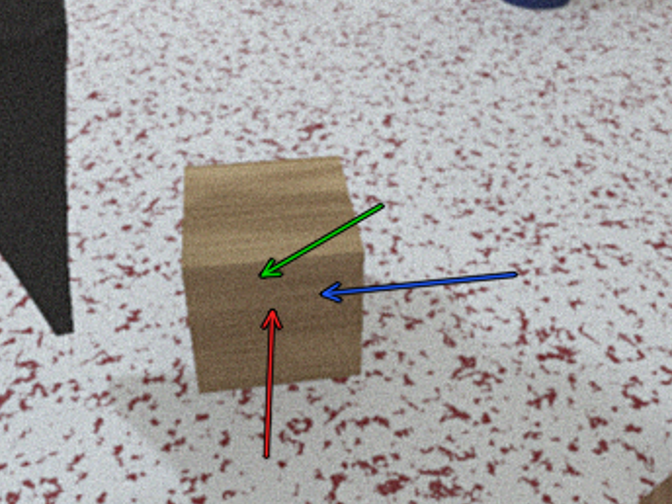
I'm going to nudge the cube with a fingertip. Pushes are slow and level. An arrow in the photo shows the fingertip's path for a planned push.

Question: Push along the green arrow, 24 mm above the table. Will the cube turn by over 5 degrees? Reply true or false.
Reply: true
